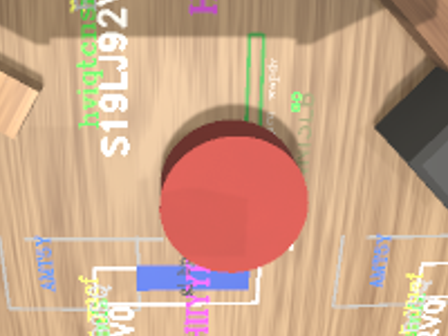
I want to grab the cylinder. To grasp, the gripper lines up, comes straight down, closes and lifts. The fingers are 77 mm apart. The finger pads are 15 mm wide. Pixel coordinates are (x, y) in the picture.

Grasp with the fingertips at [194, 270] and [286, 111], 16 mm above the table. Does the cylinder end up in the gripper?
Yes
